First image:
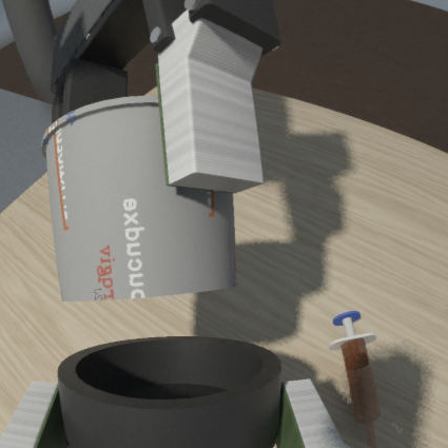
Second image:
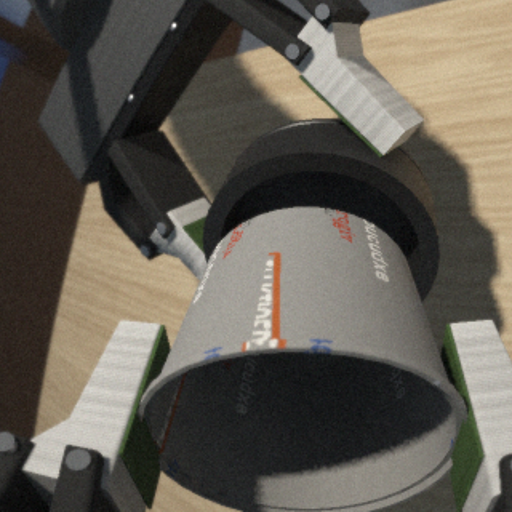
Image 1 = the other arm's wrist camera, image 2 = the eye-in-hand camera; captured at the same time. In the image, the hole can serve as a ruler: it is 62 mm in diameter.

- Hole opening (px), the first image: (169, 362)
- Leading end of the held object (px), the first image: (149, 294)
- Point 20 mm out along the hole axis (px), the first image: (167, 304)
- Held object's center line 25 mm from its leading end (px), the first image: (142, 216)
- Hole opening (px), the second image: (318, 259)
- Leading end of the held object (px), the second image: (307, 293)
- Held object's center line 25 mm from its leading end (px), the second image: (305, 363)
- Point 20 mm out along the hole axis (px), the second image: (309, 302)
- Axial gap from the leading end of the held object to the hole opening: 2.37 cm
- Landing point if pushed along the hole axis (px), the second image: (318, 242)
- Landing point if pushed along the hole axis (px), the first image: (152, 366)
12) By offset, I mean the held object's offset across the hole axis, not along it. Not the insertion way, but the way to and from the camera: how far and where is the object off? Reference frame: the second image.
6.4 mm too close to the camera
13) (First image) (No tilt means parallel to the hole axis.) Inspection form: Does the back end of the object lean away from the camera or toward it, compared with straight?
The back end leans 6° away from the camera.
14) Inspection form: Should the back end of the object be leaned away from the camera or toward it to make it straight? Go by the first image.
The back end should be leaned 6° toward the camera.
